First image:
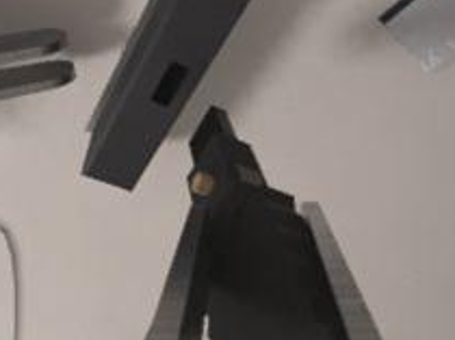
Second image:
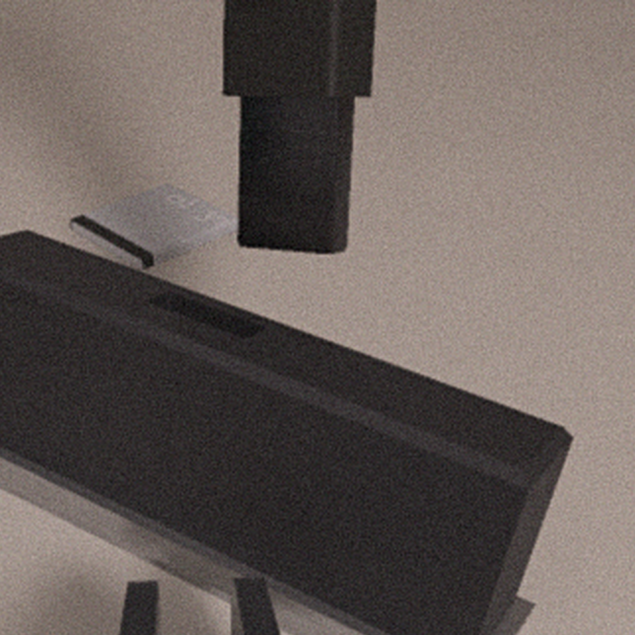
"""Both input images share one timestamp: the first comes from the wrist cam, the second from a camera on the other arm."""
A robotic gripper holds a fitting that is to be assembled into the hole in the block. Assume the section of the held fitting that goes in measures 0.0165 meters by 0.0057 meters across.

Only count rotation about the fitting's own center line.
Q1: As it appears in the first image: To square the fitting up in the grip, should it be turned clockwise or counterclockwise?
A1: Counterclockwise
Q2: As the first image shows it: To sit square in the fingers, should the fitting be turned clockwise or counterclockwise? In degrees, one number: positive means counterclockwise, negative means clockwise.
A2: +32.3
